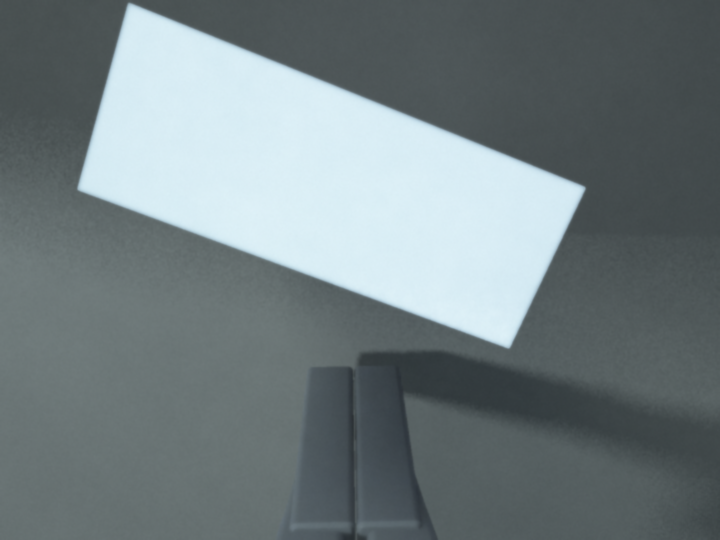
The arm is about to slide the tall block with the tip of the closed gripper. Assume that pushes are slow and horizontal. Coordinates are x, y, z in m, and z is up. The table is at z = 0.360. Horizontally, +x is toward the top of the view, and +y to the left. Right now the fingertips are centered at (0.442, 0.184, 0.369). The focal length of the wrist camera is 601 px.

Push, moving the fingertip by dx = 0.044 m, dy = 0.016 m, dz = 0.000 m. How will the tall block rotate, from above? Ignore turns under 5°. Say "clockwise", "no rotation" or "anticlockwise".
clockwise
